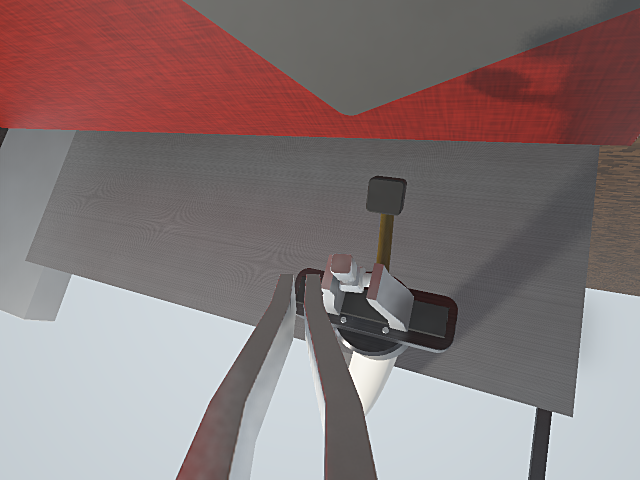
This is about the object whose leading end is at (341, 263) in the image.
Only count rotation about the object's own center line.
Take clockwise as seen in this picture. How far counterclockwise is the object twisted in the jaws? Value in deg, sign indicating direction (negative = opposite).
6.9

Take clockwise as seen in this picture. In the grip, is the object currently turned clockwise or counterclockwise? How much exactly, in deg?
Counterclockwise, 6.9°
